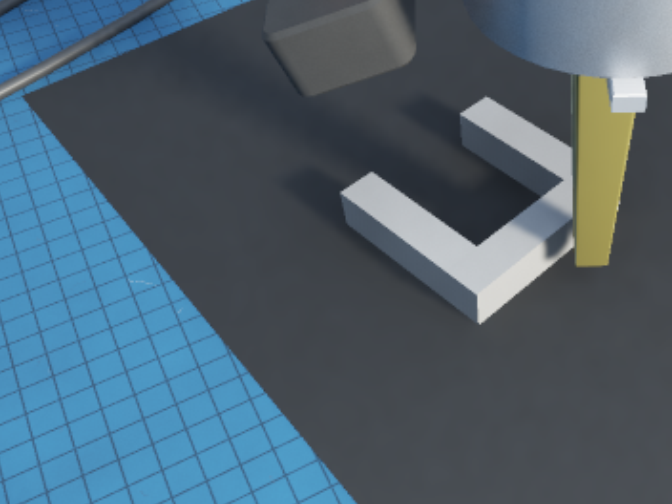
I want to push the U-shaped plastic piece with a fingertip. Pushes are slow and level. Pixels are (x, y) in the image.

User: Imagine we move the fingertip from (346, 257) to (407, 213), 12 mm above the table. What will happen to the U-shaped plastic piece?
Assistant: It slides, and turns clockwise by about 10° (seen from above).

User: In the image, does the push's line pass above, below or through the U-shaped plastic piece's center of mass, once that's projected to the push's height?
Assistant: Above it
